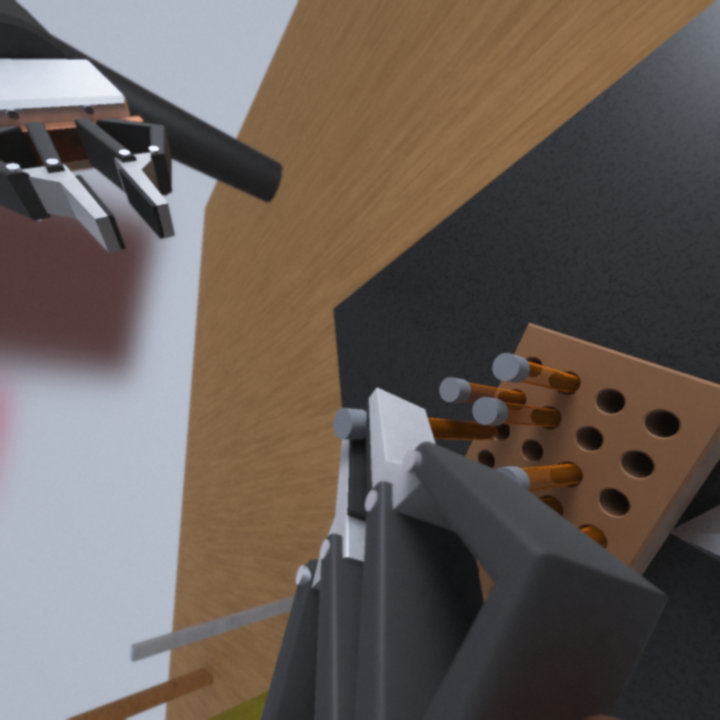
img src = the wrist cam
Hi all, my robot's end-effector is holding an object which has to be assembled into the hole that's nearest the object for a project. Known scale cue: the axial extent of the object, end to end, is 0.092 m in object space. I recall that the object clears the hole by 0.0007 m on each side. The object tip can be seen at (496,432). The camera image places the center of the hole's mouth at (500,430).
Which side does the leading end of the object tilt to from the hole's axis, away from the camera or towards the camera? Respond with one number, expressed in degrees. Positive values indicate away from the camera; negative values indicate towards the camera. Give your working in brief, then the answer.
If it were straight, the object would be seen about 30° from end-on
It's seen about 29° from end-on
Its tail end leans 30 - 29 = 1° towards the camera, so its leading end points away from the camera
Answer: 1
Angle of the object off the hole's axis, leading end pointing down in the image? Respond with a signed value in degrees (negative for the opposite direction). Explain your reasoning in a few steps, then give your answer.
Leading end at (496,432)
50 mm back along its center line: (428,428)
If it were straight, that would be at (427,429)
The difference has a component of 1.1 px up in the image
At about 2.62 px/mm, that's 1.1 / 2.62 = 0.4 mm
Its tail end leans asin(0.4 / 50) = 0° that way
Answer: 0
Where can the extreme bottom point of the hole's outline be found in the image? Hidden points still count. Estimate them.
(500,440)
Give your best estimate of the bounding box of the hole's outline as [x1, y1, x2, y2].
[491, 420, 509, 440]
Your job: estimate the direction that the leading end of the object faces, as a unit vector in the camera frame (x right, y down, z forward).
[0.77, 0.16, 0.62]
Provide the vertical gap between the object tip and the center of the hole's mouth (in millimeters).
5.3 mm
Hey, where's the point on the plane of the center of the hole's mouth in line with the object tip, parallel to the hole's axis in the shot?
(501,432)
